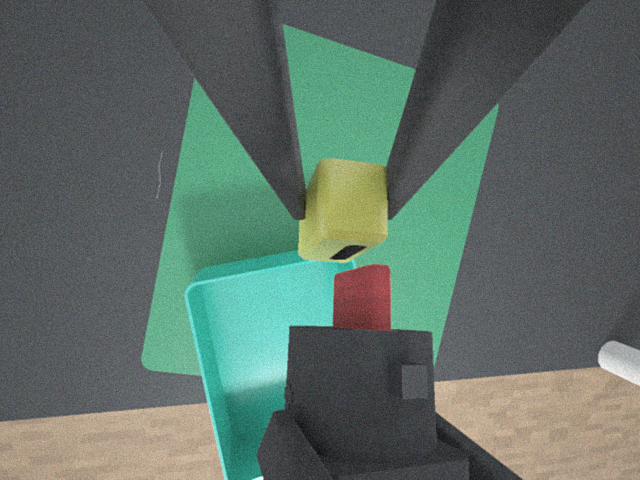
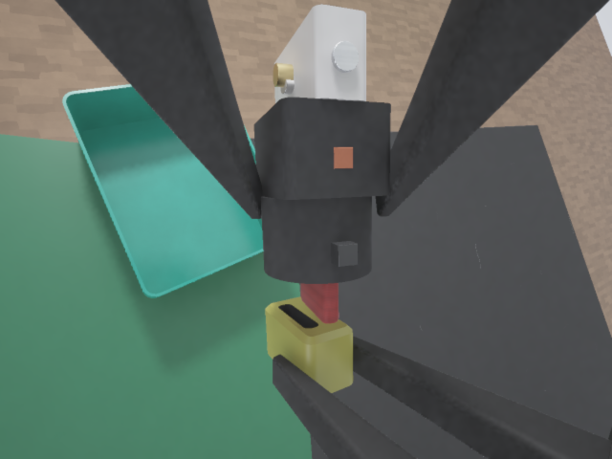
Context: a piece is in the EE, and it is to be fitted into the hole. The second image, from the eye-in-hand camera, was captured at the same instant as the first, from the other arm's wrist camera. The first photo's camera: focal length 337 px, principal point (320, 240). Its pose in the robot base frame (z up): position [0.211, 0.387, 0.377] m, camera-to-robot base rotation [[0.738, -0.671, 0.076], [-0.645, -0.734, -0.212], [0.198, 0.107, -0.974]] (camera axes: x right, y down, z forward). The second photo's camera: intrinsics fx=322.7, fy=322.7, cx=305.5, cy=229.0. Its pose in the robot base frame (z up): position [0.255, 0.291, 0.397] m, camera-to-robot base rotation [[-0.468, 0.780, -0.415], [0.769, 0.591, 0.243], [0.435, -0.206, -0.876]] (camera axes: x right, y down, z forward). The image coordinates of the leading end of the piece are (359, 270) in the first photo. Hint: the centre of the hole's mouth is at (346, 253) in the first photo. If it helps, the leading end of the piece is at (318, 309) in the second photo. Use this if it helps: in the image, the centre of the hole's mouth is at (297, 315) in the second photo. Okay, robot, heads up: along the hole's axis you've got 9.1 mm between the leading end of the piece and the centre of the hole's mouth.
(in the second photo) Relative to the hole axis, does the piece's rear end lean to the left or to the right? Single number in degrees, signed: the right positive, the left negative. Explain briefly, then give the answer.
Tip at (318, 309)
50 mm back along its center line: (315, 190)
If it were straight, that would be at (315, 190)
The difference has a component of 0.6 px to the right
At about 2.5 px/mm, that's 0.6 / 2.5 = 0.2 mm
Its rear end leans asin(0.2 / 50) = 0° that way
Answer: 0

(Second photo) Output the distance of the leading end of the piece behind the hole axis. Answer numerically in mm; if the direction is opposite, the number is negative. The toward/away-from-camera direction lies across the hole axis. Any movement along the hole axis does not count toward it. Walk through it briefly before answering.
The second photo: tip at (318, 309), hole at (297, 315)
The first photo: tip at (359, 270), hole at (346, 253)
Let g be the gap along the axis, d the offset away from the second photo's camera, and s the offset to the right in the second photo
s ≈ 9.6 mm
In the second photo it looks 1.9 mm out along the axis: 0.92 g + 0.4 d - 0.01 s = 1.9
In the first photo it looks 4.4 mm across the axis (right is positive): -0.7 d - 0.71 s = 4.4
Solving: g = 9.1 mm, d = -16.0 mm
Answer: -16.0

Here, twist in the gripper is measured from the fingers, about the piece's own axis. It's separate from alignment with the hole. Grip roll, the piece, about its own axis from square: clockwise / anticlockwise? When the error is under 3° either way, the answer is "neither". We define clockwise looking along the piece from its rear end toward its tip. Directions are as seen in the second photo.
Anticlockwise

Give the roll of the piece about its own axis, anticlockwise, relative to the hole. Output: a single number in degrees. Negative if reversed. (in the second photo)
-10
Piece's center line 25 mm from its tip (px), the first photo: (358, 350)
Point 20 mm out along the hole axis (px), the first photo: (345, 305)
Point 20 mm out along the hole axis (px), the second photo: (295, 274)
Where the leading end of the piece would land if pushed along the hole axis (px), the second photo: (318, 329)
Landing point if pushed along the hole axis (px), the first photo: (359, 243)

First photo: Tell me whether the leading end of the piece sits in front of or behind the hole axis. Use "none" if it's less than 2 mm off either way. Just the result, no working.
In front

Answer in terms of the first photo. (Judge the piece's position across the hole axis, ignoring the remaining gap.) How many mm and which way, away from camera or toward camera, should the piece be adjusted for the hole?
18.1 mm away from the camera.
